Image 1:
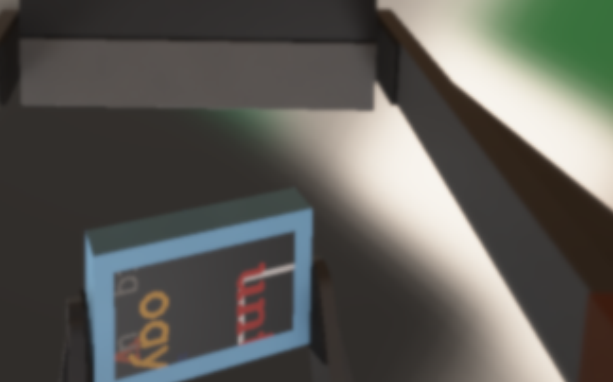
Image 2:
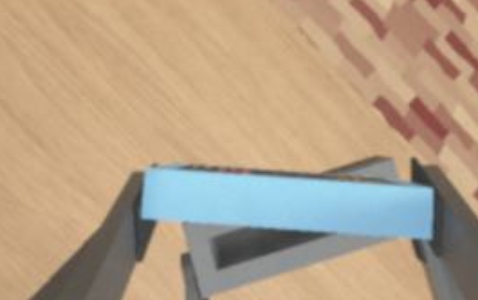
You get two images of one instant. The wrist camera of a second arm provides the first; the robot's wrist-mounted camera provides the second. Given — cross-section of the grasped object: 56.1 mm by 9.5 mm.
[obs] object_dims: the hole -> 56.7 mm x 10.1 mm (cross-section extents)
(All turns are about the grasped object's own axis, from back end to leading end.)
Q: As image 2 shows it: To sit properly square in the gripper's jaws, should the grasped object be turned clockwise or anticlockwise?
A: Anticlockwise
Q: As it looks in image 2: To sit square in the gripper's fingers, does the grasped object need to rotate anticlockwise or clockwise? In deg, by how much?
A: Anticlockwise, 5 degrees
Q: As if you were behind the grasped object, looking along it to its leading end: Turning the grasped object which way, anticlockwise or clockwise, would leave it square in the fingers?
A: Anticlockwise
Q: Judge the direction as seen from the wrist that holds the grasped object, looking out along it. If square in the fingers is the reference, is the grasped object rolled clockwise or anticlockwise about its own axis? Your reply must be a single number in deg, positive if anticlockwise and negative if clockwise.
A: -5
